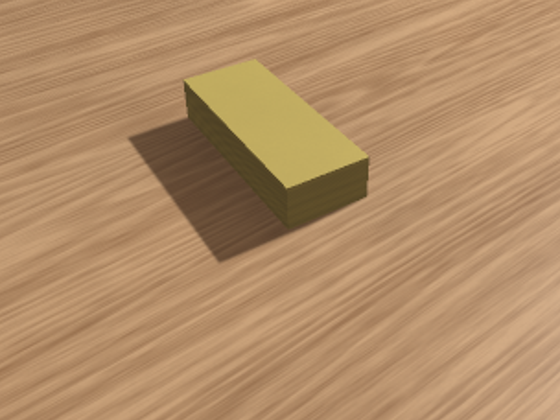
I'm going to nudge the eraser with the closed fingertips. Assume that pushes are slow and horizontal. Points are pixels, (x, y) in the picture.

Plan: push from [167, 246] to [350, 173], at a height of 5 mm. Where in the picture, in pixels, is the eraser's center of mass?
[269, 134]

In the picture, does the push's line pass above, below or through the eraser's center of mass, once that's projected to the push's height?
Below it

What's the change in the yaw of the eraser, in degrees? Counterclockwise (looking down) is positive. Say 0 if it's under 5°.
47
